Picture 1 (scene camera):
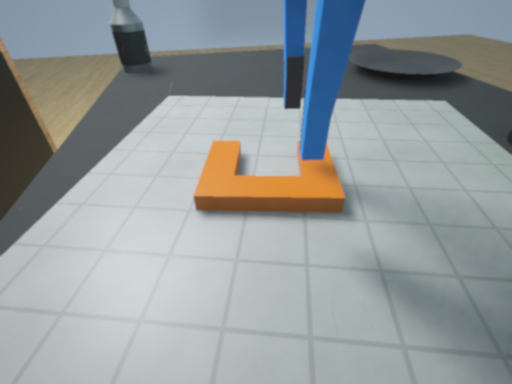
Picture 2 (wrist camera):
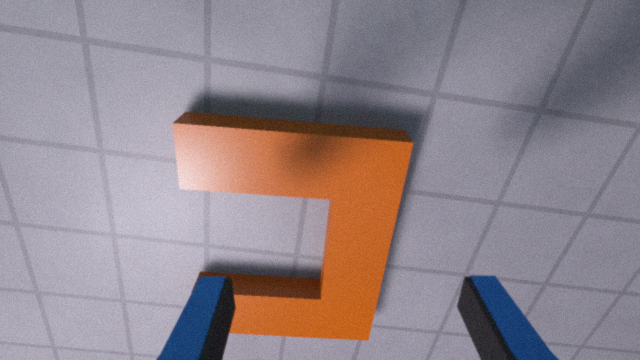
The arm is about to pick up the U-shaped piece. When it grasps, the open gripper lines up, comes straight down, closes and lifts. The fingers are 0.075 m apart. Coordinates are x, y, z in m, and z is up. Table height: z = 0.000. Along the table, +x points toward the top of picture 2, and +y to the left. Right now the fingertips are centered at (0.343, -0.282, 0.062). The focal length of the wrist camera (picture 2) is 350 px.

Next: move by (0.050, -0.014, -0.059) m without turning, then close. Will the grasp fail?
Yes.

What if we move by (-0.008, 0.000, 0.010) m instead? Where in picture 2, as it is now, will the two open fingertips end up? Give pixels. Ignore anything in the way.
(230, 333) and (466, 332)

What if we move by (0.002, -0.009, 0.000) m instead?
(261, 287) and (488, 286)

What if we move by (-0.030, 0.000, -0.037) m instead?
(258, 281) and (419, 280)
